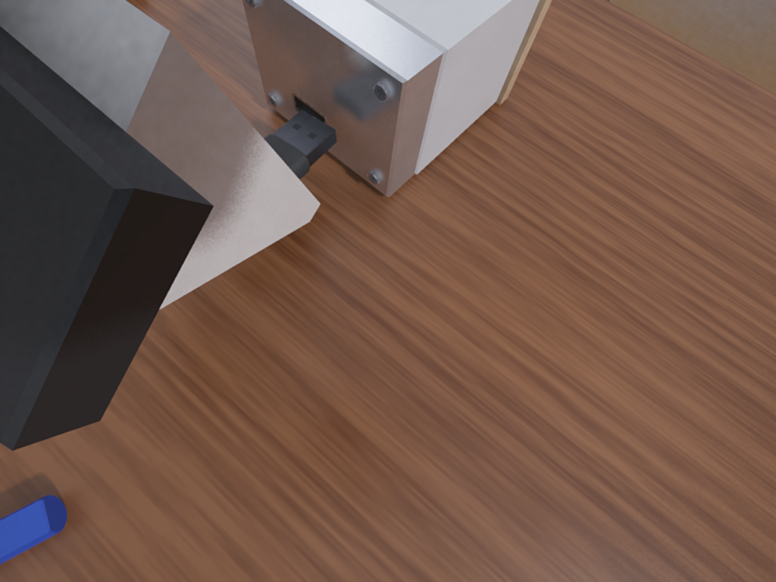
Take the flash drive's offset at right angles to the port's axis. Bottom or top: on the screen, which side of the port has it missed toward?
bottom

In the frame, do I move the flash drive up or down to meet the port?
up

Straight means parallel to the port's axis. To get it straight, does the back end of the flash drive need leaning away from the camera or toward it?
Away from the camera

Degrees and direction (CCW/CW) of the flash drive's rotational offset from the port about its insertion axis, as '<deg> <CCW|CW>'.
4 CCW

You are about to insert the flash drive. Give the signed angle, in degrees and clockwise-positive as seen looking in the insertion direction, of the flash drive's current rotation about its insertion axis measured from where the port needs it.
-4°

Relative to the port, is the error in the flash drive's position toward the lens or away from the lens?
Toward the lens

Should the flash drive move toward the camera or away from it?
away

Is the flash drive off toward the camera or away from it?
toward

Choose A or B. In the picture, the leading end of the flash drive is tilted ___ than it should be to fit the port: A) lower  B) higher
B

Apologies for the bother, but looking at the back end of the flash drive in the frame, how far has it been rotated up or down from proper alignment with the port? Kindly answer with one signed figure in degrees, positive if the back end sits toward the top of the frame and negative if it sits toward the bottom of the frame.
-4°

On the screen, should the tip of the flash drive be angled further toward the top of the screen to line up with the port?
No
